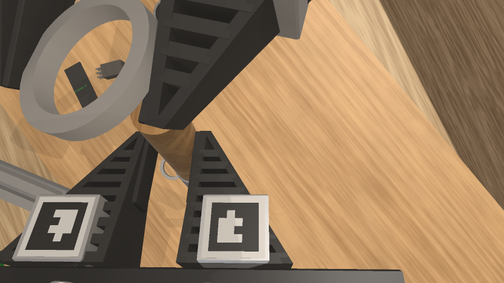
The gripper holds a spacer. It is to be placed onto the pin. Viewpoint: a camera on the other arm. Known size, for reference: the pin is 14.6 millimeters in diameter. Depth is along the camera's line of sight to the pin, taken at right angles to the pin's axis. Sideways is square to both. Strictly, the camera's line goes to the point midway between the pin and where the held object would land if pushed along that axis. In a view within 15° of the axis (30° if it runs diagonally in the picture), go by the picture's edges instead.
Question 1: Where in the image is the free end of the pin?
[156, 110]

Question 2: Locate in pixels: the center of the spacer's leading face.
[99, 69]

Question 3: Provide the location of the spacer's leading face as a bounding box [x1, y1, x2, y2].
[41, 6, 164, 141]

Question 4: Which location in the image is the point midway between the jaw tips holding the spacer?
[87, 106]

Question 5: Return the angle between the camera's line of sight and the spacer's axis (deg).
56.4 deg

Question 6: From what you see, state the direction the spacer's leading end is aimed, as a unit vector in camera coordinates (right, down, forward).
[0.34, 0.33, 0.88]

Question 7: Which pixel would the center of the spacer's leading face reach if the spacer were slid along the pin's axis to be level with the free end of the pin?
[142, 121]

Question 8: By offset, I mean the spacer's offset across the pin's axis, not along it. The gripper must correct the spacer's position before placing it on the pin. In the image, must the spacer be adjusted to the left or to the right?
To the right

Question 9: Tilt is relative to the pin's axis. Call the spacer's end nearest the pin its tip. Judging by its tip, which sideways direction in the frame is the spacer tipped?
Right

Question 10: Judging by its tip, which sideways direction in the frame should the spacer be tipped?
Left
